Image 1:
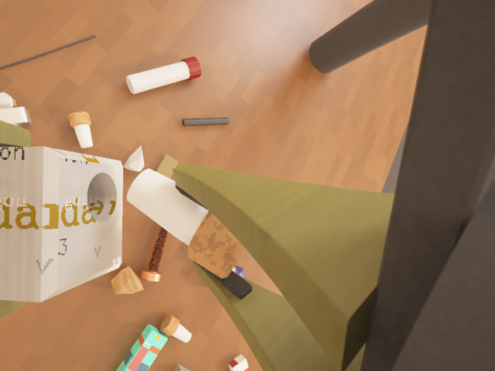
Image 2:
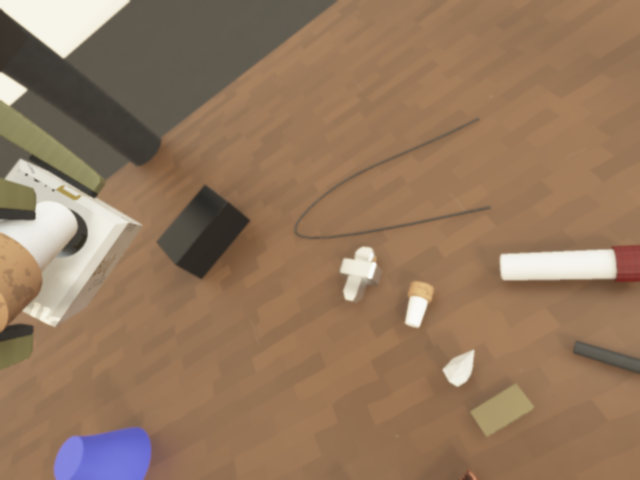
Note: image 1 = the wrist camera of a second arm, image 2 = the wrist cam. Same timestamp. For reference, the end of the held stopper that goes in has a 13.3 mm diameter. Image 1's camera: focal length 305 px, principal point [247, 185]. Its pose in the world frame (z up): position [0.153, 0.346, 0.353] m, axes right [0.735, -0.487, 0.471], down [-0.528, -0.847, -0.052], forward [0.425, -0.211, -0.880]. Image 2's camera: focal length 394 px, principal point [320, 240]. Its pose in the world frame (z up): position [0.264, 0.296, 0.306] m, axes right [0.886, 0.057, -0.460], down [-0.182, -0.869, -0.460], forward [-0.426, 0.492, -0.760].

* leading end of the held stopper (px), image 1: [139, 185]
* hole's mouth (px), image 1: [102, 196]
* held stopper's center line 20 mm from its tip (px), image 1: [201, 223]
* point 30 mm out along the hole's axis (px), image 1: [207, 197]
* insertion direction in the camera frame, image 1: [-0.99, 0.00, 0.13]
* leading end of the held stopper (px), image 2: [54, 221]
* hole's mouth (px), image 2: [59, 232]
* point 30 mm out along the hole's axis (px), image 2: [8, 230]
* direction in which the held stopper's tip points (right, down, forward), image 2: [-0.04, -0.46, 0.89]
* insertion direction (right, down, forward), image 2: [-0.30, -0.01, 0.95]
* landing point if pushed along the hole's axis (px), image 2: [68, 223]
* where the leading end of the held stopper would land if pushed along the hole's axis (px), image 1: [104, 185]

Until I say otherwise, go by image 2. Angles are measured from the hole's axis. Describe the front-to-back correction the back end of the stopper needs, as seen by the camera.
Leaning toward the camera

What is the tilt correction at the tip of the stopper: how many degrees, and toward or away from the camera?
13° away from the camera

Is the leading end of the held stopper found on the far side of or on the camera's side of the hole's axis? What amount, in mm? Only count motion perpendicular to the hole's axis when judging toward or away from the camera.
2 mm to the camera's side

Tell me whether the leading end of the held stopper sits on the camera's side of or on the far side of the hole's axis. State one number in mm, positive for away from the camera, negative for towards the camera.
-2

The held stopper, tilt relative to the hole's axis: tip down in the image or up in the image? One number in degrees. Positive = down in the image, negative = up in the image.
-28

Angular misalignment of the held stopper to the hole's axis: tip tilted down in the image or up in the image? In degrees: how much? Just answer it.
28° up

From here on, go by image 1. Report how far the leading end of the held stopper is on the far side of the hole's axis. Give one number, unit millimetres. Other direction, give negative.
0
